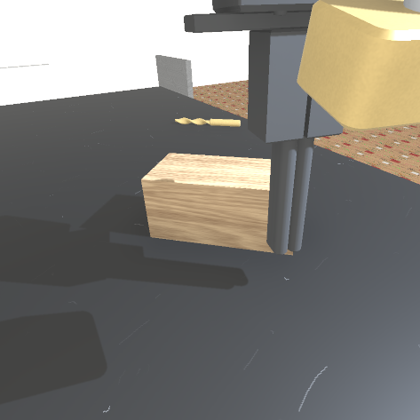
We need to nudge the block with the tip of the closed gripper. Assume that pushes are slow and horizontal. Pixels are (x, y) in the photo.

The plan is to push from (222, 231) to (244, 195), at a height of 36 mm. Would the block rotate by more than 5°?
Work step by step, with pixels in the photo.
In the photo, it goes mostly up.
The center of mass is at (225, 199). Projected to the push's height, it's at (225, 188).
The push's line passes right of the center of mass.
Pushing up, right of the center of mass, turns it counterclockwise.
Answer: Yes
